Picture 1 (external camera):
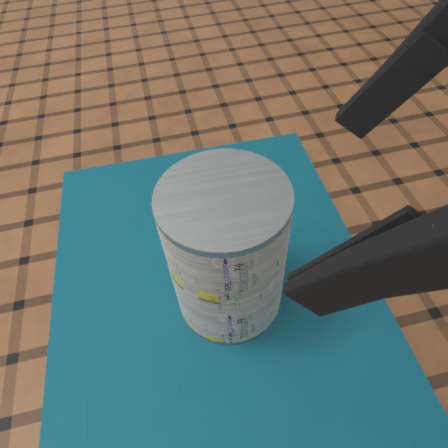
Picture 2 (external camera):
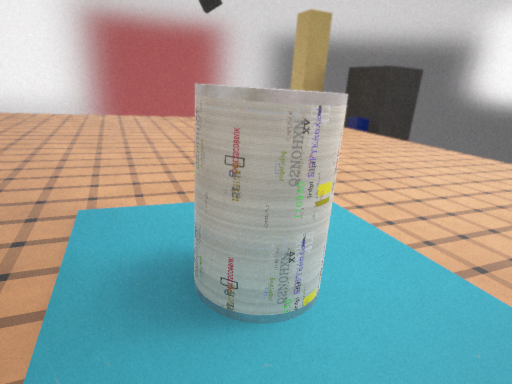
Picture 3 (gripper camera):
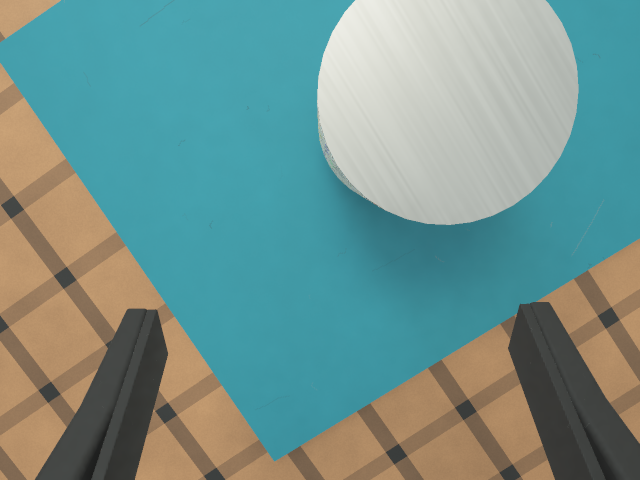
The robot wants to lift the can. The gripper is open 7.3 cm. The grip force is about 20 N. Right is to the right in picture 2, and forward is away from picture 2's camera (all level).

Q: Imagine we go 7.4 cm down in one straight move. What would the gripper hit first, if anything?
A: Nothing
